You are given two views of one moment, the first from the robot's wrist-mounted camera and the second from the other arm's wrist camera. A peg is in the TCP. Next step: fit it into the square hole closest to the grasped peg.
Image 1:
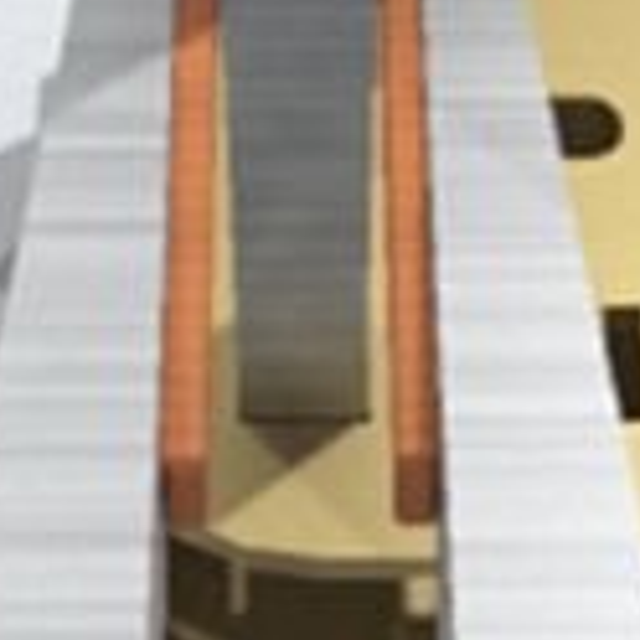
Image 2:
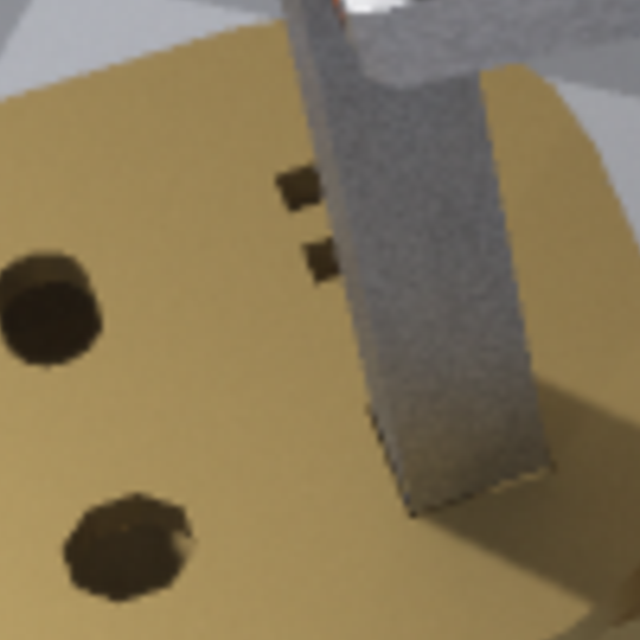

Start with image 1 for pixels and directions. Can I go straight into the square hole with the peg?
Yes. It's lined up and straight, so guide it straight in.
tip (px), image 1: (302,364)
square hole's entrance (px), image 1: (303,365)
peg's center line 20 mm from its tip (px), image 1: (300,191)
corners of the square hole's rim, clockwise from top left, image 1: (238,310), (367,309), (370,422), (236,423)
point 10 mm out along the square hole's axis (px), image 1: (303,283)
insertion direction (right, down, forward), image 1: [-0.01, 0.64, 0.77]
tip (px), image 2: (460,436)
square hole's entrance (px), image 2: (460,438)
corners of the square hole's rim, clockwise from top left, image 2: (365,406), (510,358), (556,470), (409,519)
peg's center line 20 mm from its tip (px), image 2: (416,221)
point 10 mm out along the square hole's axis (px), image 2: (438,332)
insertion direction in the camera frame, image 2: [0.00, 0.65, 0.76]
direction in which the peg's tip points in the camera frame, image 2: [0.00, 0.65, 0.76]
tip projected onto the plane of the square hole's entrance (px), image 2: (460,438)
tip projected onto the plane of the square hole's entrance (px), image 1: (302,365)
